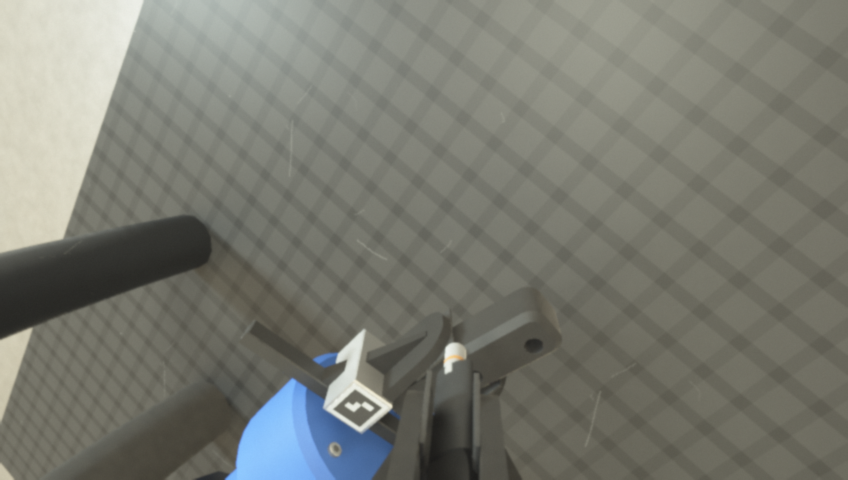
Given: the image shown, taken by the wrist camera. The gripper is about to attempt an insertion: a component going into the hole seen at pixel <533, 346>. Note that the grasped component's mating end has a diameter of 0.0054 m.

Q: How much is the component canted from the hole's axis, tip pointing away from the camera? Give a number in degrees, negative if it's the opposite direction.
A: 0

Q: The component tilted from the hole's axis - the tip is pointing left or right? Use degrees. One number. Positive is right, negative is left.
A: 0

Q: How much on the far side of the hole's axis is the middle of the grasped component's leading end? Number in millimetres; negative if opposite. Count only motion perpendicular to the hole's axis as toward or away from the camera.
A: -18.7

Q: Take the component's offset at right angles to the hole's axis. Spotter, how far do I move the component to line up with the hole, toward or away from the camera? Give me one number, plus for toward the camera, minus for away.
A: -18.7 mm

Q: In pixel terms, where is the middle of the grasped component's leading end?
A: (455, 350)

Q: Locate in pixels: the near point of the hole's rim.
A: (533, 338)

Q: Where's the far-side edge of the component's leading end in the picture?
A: (456, 358)

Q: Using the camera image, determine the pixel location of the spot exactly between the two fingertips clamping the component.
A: (452, 409)

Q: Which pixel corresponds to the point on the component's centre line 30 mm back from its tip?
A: (450, 447)

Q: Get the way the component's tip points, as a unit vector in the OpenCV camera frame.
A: [0.09, -0.46, 0.88]

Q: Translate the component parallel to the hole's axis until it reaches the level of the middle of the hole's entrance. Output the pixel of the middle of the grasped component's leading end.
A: (458, 301)

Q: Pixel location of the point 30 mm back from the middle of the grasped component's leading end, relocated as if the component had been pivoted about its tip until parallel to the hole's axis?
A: (450, 447)

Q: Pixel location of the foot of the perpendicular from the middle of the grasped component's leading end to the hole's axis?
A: (543, 399)
